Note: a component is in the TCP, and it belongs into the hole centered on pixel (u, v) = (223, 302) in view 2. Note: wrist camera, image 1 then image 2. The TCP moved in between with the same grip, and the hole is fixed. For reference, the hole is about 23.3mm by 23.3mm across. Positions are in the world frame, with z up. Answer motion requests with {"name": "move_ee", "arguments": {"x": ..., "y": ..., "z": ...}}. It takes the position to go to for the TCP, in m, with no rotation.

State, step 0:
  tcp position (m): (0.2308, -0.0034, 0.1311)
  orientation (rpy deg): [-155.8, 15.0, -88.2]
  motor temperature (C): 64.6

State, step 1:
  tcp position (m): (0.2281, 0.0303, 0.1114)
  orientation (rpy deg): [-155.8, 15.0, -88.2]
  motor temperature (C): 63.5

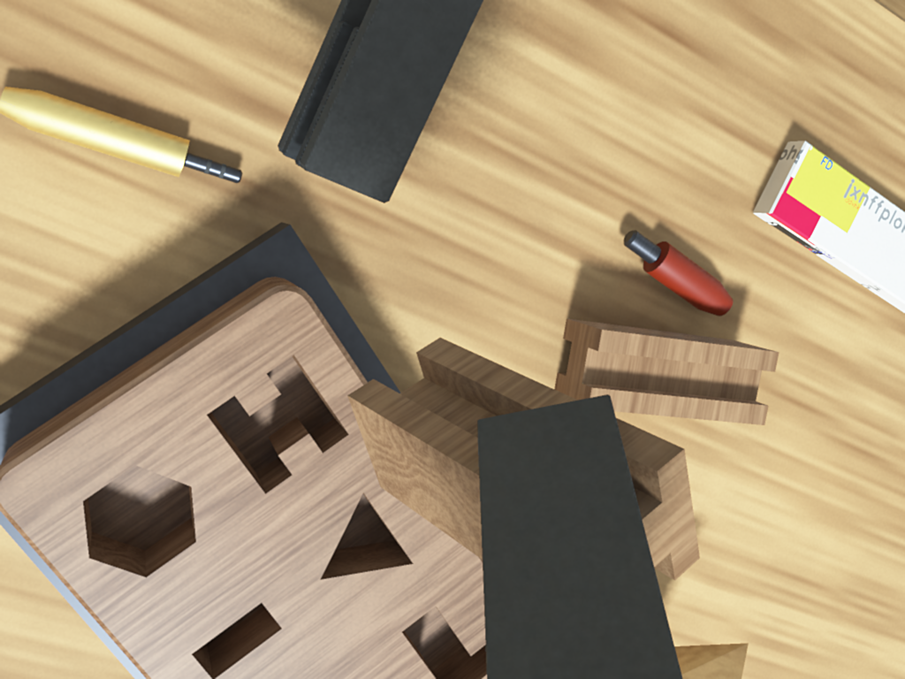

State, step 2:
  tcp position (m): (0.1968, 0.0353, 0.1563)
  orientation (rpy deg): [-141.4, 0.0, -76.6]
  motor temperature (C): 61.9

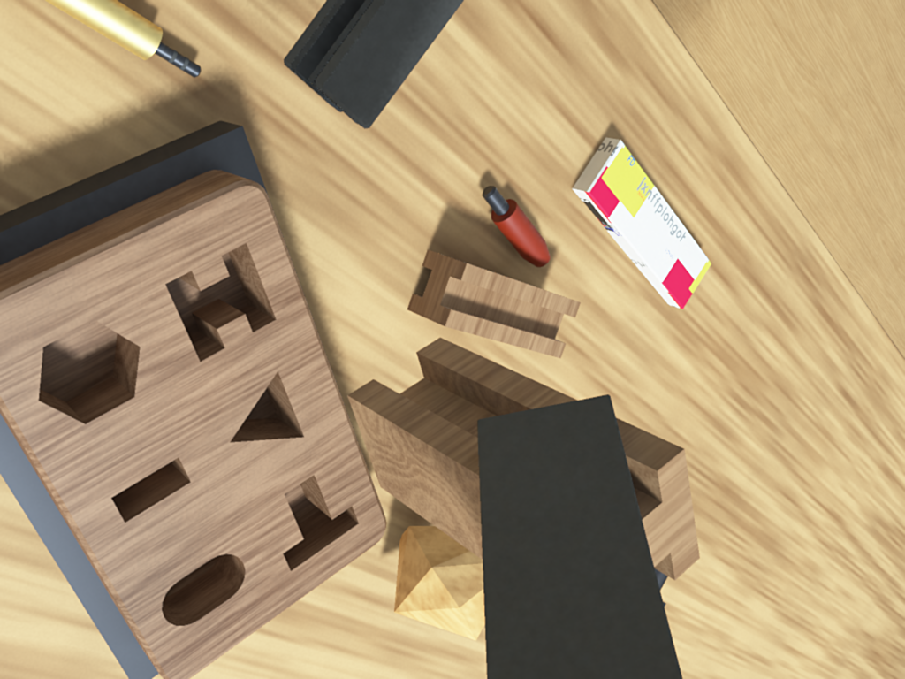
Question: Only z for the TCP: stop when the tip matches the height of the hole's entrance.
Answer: {"name": "move_ee", "arguments": {"x": 0.1968, "y": 0.0353, "z": 0.0722}}
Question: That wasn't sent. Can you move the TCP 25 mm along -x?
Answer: {"name": "move_ee", "arguments": {"x": 0.1718, "y": 0.0353, "z": 0.1563}}
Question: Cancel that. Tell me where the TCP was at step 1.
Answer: (0.2281, 0.0303, 0.1114)
